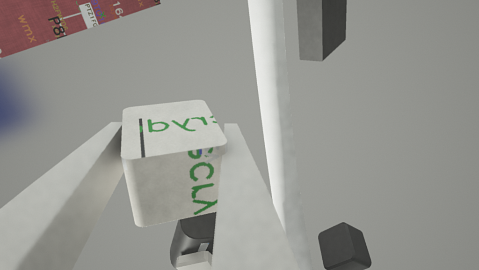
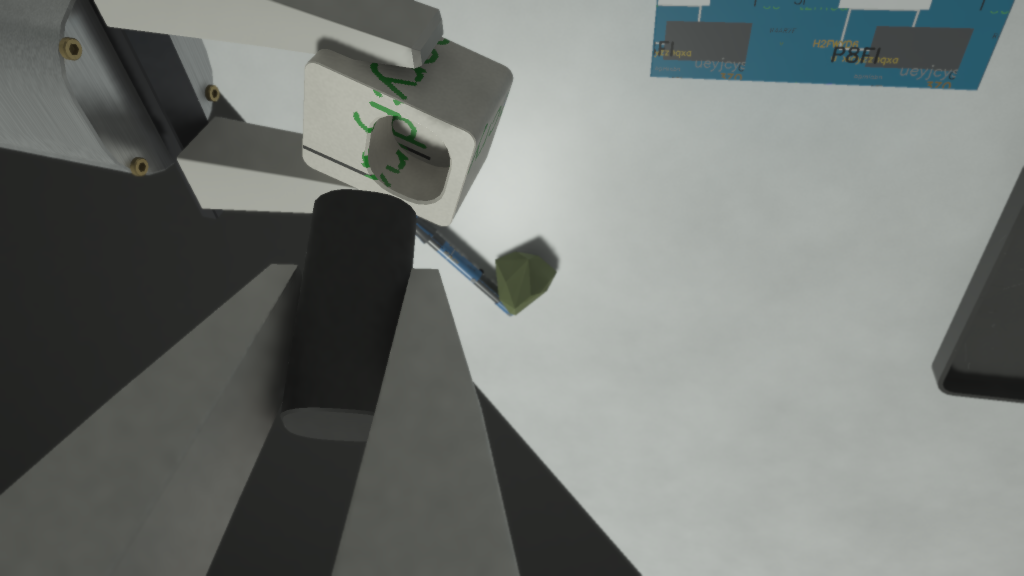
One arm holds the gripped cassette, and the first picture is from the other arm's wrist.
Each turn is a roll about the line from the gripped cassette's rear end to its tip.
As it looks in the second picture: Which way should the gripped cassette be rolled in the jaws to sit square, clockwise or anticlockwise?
anticlockwise
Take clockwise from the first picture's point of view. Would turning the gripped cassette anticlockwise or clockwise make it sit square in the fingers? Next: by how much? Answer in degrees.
clockwise, 10°
